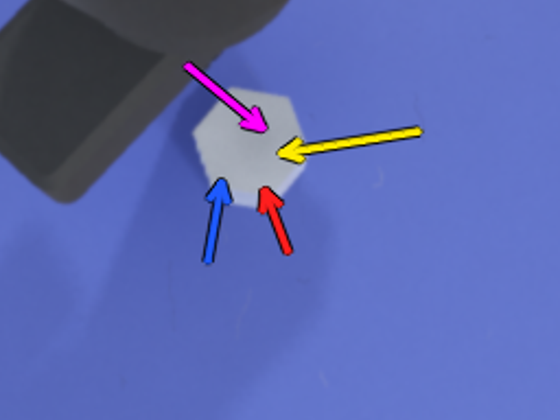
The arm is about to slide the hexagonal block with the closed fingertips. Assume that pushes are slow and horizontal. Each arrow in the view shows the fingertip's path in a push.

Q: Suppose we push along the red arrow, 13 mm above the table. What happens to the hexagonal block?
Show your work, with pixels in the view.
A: The push goes from (287, 251) to (264, 190).
In the view, it goes mostly up.
The center of mass is at (250, 151).
The push's line passes through the center of mass.
Pushing up, through the center of mass, slides it with almost no turn.
Answer: It slides along with almost no turn.
